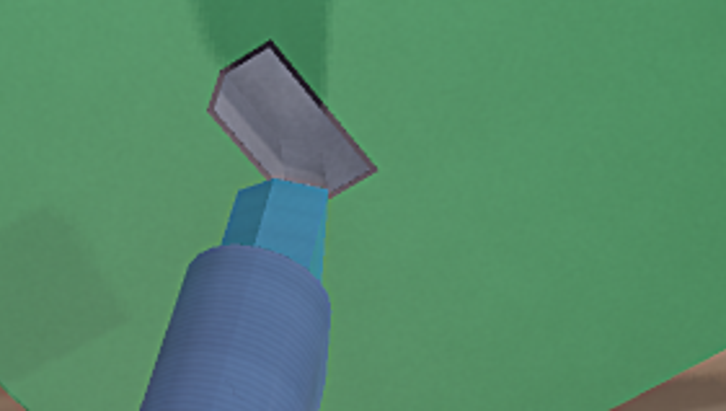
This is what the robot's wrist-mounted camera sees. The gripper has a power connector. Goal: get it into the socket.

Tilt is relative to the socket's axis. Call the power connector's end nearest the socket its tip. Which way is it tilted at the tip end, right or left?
right

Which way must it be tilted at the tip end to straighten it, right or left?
left

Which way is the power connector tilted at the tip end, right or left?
Right

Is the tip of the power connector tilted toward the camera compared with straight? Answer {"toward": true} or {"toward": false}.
{"toward": true}

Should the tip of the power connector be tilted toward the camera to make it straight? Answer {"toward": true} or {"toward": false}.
{"toward": false}

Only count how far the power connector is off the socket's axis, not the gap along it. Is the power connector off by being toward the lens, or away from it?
Away from the lens, 3.1 mm.

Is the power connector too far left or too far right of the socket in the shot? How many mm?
Left, 1.4 mm

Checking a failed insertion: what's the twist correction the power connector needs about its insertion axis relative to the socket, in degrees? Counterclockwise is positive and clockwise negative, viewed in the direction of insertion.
37°

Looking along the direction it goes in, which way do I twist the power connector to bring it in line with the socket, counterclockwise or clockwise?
Twist it 37° counterclockwise.
